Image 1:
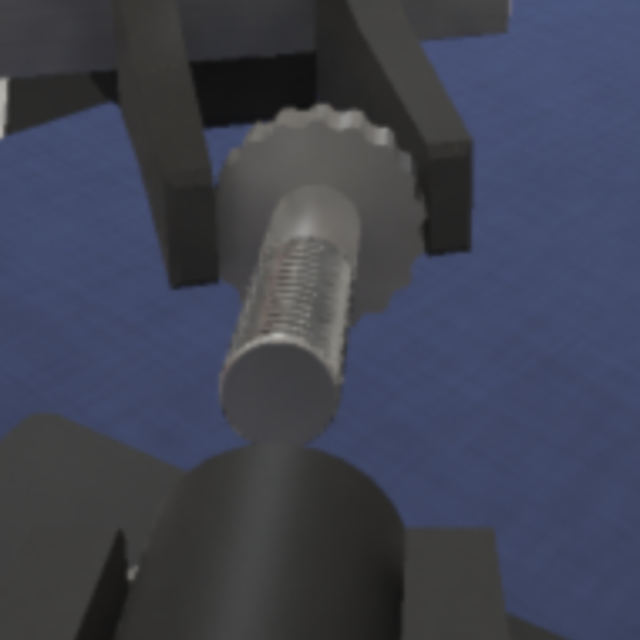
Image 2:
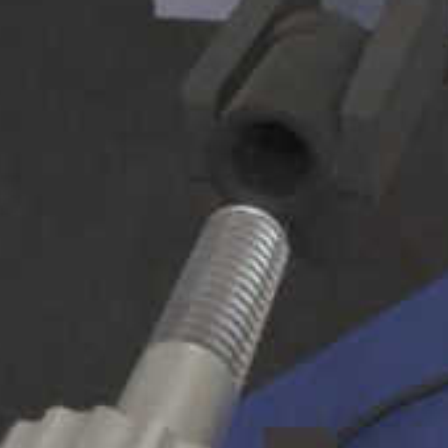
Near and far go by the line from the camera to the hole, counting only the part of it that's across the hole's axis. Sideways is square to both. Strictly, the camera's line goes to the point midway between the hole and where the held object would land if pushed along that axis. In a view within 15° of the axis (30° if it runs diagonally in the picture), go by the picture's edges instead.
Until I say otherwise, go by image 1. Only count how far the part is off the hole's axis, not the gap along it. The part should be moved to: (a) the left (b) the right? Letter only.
b
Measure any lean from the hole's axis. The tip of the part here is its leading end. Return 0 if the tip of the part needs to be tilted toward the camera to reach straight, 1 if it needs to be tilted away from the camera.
1
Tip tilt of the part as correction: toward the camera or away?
As correction, the tip should be tilted 4.8° away from the camera.
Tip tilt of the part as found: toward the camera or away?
As found, the tip is tilted 4.8° toward the camera.
